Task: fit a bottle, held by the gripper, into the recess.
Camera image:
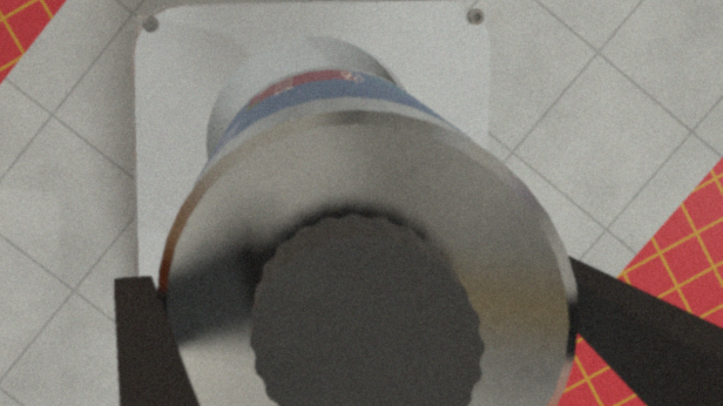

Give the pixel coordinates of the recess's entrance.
(311, 141)
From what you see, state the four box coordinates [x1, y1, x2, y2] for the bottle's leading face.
[224, 73, 441, 281]
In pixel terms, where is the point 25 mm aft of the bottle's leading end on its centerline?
(333, 196)
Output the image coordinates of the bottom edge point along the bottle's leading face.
(327, 281)
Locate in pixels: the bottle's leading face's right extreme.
(442, 182)
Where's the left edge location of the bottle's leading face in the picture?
(223, 174)
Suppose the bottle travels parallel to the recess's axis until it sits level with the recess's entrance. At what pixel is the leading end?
(301, 154)
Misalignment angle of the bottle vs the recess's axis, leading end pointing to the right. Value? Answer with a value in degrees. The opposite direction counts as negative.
+13
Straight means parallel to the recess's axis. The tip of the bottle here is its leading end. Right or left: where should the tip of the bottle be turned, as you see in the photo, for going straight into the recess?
left
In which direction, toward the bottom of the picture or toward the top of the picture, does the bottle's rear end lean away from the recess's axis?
Up
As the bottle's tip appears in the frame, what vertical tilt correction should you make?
Tip tilted up
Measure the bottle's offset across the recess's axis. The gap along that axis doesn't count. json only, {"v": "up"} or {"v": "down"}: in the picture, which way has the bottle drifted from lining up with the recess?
{"v": "down"}
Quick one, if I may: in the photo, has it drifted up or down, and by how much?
Down, 4.0 mm
